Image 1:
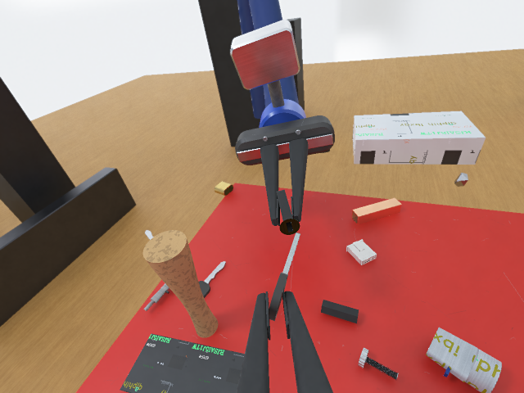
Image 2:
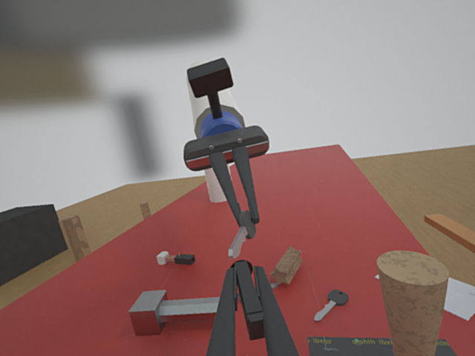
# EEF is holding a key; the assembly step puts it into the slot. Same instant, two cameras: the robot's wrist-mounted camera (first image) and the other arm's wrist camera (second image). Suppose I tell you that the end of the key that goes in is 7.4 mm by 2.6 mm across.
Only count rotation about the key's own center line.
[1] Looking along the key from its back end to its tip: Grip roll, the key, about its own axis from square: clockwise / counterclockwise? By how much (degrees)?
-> clockwise, 9°

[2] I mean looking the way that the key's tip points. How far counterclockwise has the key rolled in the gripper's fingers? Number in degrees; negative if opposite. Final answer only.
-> -9

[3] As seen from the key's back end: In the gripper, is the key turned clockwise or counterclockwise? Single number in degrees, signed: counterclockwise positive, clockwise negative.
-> -9
